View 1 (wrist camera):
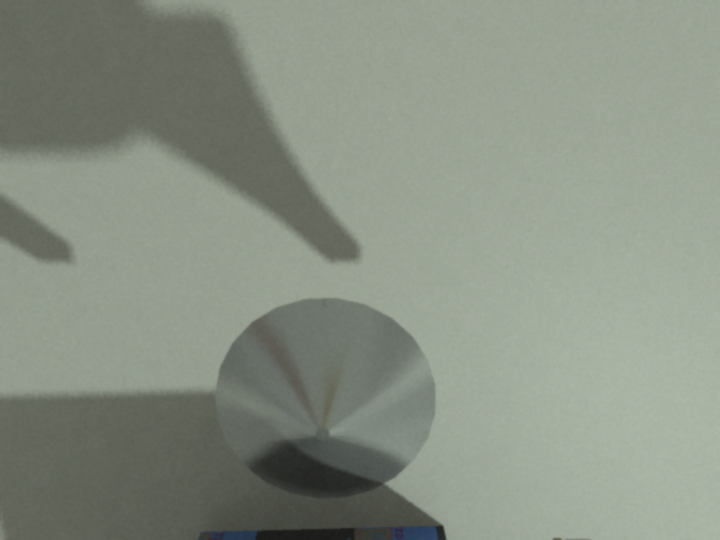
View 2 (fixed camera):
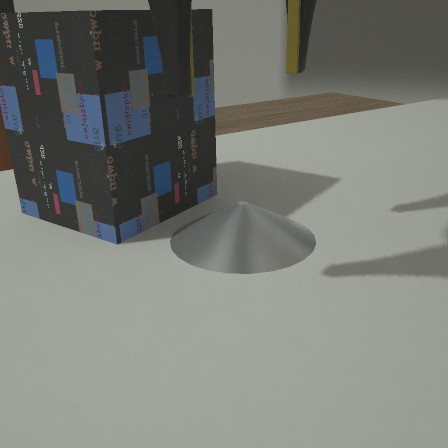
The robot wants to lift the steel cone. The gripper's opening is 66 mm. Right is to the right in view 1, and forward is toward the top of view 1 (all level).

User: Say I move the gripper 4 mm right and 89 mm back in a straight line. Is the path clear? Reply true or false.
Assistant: false
